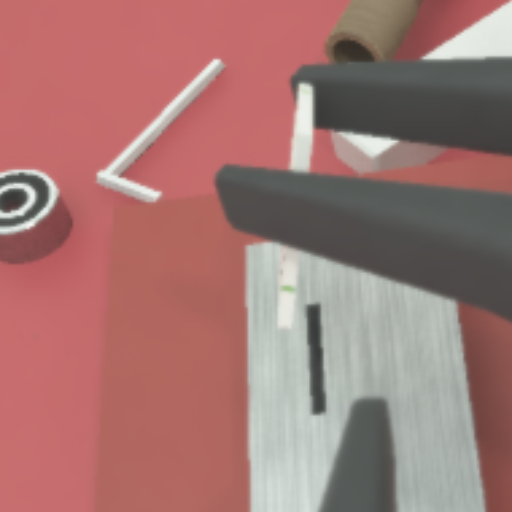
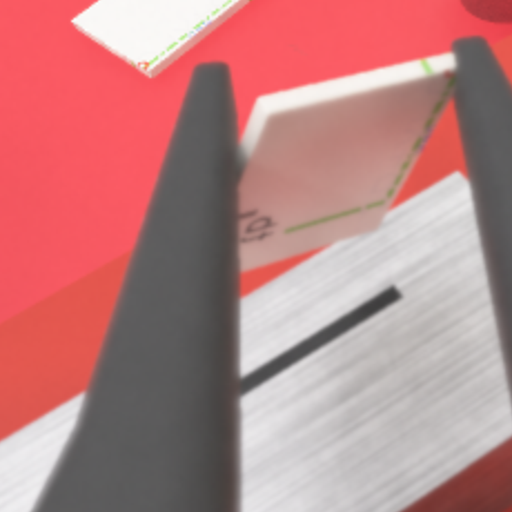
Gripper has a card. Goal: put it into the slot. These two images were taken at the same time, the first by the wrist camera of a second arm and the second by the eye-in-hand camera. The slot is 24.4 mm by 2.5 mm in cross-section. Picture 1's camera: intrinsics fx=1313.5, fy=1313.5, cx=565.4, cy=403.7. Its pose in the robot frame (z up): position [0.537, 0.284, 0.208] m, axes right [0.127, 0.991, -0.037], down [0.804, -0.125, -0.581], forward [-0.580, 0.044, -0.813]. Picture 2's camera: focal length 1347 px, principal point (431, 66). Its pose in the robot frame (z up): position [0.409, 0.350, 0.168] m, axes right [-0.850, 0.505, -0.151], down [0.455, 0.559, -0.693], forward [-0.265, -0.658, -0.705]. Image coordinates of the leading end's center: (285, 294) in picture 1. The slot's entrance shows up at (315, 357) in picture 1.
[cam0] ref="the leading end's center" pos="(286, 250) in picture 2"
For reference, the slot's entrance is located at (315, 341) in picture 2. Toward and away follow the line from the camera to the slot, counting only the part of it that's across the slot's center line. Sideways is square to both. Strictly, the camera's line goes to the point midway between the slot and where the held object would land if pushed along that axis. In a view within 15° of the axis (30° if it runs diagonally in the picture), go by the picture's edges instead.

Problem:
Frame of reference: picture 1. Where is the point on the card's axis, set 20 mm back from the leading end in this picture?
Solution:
(297, 180)
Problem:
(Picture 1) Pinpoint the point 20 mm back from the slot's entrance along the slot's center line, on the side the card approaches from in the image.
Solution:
(292, 281)
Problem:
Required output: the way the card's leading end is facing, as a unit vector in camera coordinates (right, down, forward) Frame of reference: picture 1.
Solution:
[-0.20, 0.85, 0.48]
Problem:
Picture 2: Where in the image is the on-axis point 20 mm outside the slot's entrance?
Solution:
(278, 244)
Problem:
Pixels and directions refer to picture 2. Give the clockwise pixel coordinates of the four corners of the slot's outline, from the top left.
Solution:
(224, 387), (393, 284), (404, 297), (233, 402)
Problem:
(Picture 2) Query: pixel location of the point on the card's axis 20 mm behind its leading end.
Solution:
(335, 150)
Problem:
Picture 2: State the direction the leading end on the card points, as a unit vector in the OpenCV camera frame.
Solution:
[-0.33, 0.63, 0.71]
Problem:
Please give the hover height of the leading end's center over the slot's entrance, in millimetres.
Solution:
16.0 mm
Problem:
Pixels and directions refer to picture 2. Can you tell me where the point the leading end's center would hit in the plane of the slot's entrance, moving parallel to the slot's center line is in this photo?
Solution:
(316, 326)
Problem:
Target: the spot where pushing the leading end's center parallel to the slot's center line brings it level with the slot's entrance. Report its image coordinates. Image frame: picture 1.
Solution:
(304, 354)
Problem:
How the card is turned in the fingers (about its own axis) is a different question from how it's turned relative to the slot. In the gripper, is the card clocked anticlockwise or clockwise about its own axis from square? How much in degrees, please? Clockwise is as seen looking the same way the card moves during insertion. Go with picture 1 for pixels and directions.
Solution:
anticlockwise, 23.5°
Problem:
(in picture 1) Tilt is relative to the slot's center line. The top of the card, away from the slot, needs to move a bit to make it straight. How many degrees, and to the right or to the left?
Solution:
21.1° to the left
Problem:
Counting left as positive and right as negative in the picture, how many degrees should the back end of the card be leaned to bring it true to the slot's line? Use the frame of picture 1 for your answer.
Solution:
21.1°
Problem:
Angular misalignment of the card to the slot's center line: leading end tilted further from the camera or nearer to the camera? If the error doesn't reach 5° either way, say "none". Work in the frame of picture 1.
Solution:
nearer
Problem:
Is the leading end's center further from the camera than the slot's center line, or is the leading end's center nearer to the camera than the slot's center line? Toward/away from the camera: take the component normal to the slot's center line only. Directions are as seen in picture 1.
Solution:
further
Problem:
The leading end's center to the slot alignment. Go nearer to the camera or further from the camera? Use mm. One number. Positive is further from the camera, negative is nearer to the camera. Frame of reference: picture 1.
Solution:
-1.5
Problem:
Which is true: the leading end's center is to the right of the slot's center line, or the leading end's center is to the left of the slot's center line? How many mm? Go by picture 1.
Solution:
left, 1.7 mm
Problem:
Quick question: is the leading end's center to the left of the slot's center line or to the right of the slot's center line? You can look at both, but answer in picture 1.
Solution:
left
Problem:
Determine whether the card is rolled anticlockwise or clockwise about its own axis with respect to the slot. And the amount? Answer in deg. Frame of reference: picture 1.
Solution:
clockwise, 1.2°
